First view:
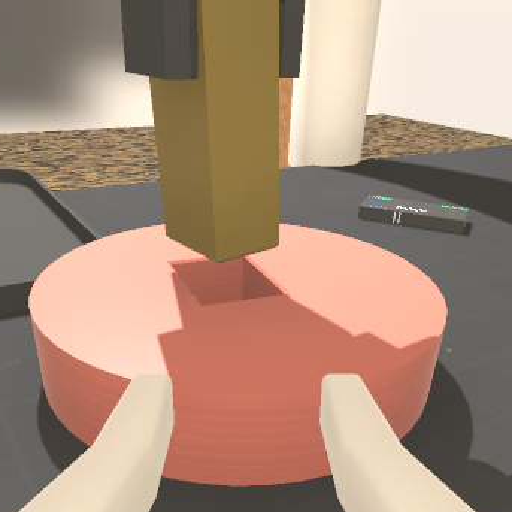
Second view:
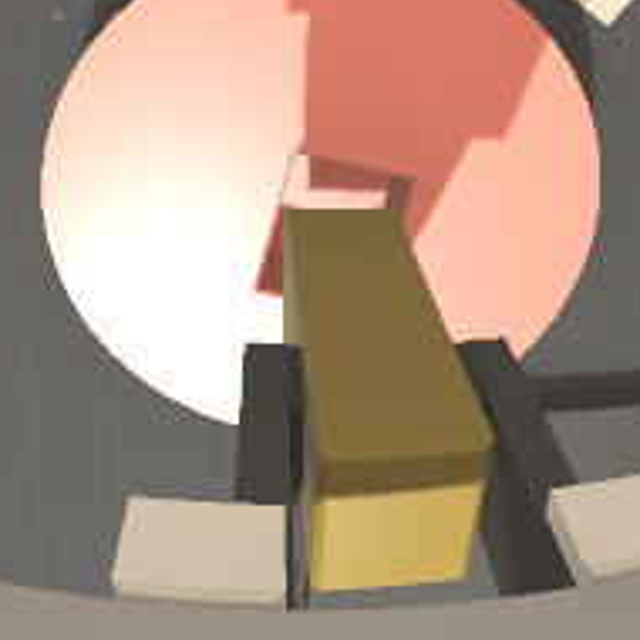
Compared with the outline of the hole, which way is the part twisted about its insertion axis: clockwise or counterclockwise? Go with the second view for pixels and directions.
It's twisted counterclockwise.
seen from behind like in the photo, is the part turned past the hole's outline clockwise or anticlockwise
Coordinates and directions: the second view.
anticlockwise
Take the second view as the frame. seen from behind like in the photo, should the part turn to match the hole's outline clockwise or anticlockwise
clockwise
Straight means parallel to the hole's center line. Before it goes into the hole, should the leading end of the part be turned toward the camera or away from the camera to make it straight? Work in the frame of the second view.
away
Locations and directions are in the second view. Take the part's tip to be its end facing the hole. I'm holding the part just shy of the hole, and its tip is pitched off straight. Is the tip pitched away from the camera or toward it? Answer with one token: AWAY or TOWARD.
TOWARD
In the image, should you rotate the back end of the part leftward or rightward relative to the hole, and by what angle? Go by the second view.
Leftward, 2.4°
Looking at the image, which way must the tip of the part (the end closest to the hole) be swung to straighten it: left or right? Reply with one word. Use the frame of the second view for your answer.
right
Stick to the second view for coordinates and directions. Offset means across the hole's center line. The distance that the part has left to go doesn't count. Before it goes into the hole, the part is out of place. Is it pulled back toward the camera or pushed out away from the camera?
Pushed out
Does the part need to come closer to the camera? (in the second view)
Yes.
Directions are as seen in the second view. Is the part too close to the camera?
No.
